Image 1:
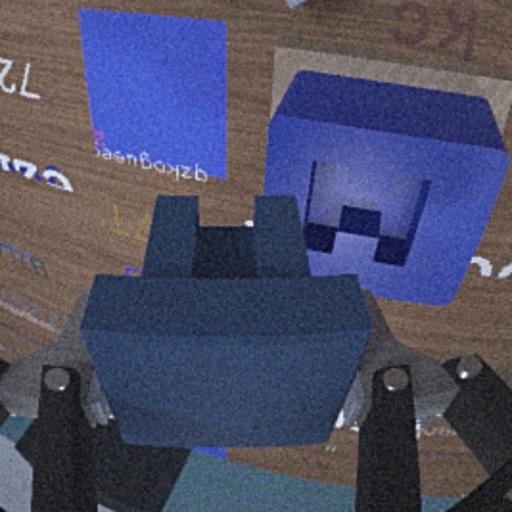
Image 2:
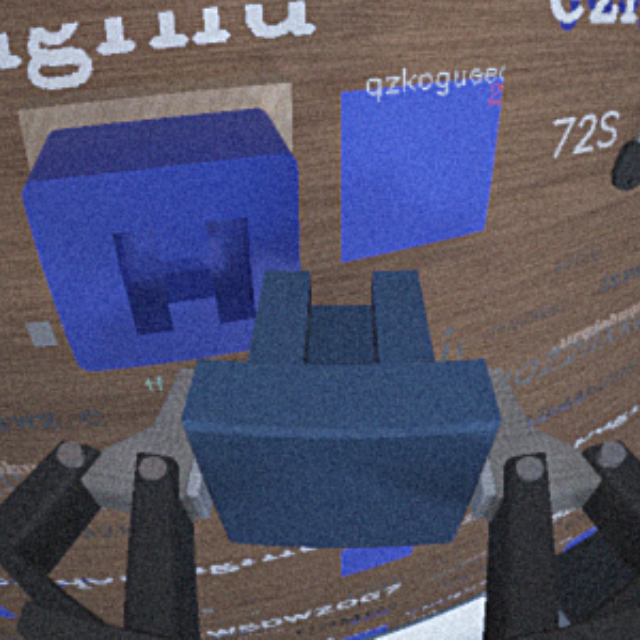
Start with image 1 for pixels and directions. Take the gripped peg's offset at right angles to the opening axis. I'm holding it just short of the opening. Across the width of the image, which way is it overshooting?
To the left.
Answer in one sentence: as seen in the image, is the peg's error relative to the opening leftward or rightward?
Its error is leftward.
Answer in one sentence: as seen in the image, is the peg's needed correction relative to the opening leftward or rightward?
Its needed correction is rightward.
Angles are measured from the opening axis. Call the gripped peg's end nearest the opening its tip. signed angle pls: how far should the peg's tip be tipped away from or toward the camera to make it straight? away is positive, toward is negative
-3°
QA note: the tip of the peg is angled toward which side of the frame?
Left
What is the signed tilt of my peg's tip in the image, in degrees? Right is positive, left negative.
-19°
